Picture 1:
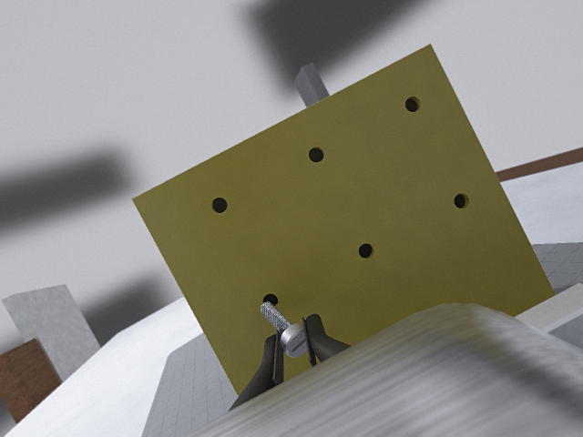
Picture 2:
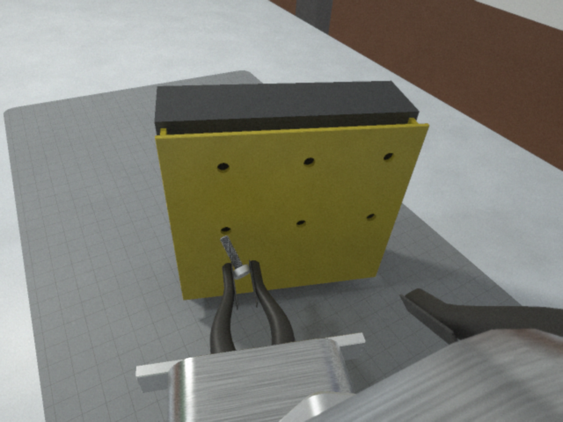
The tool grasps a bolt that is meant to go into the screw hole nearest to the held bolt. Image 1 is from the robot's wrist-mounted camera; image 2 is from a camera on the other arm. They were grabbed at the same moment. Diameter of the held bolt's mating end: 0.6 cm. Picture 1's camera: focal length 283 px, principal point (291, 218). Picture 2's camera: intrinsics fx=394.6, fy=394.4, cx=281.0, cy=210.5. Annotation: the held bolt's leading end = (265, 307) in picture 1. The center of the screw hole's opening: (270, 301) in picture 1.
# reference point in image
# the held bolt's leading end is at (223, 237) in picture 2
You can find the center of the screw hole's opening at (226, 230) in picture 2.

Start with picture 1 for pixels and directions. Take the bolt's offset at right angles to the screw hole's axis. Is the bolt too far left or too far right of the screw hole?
left

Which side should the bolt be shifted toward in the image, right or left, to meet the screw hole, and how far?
Right, 1.5 mm

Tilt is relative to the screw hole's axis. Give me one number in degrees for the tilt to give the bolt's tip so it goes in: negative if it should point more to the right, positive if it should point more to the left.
-33°

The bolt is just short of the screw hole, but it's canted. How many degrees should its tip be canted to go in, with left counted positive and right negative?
-33°

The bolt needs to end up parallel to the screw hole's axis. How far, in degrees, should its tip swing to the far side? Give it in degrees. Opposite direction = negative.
8

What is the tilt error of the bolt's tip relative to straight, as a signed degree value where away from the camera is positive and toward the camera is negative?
-8°

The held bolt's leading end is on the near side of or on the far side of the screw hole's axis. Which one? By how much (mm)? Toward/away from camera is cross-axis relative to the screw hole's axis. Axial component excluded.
far side, 1.2 mm

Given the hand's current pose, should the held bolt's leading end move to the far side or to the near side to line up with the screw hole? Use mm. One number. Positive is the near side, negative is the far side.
1.2
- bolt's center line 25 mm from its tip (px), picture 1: (295, 340)
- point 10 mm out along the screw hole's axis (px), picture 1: (269, 308)
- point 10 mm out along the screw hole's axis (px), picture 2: (227, 241)
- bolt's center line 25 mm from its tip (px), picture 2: (241, 271)
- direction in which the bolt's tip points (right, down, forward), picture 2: [-0.47, -0.85, 0.24]
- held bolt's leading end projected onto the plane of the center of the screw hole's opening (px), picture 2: (223, 231)
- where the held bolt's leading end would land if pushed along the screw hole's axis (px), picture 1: (266, 303)
